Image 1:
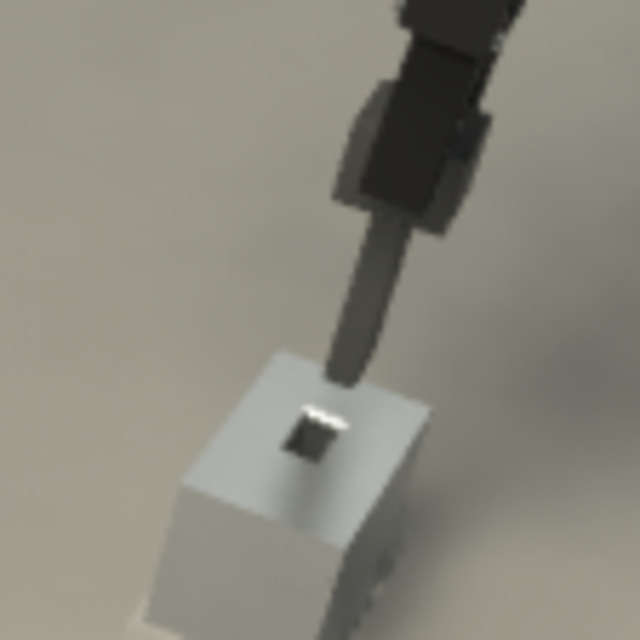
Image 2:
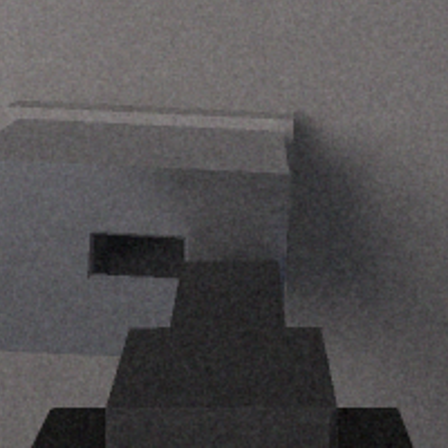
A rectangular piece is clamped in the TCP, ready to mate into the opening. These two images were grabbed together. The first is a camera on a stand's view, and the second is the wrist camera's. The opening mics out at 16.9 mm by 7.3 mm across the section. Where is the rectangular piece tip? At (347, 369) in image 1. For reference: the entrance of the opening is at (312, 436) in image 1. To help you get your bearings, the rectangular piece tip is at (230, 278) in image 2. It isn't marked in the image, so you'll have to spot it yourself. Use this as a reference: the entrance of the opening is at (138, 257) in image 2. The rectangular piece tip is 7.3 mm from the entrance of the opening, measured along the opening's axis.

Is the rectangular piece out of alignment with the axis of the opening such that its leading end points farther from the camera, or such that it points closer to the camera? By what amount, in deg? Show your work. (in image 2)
If it were straight, the rectangular piece would be seen about 22° from end-on
It's seen about 23° from end-on
Its back end leans 23 - 22 = 1° farther from the camera, so its leading end points closer to the camera
Answer: closer, 1 degree
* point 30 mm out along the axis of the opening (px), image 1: (350, 311)
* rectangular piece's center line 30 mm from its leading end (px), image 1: (385, 244)
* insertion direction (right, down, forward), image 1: [-0.19, 0.81, 0.56]
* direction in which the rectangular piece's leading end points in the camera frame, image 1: [-0.20, 0.81, 0.55]
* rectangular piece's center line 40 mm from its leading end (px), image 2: (225, 417)
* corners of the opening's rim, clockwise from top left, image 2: (93, 235), (185, 239), (183, 280), (91, 275)
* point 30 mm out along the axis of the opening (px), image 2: (108, 339)
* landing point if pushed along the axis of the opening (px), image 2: (231, 262)
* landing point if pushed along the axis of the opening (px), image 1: (338, 398)

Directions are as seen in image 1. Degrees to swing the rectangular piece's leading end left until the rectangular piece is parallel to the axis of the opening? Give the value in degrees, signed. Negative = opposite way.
0

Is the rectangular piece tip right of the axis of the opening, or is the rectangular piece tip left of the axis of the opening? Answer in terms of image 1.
right

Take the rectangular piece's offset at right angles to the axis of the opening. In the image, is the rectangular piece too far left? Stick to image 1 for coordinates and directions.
No
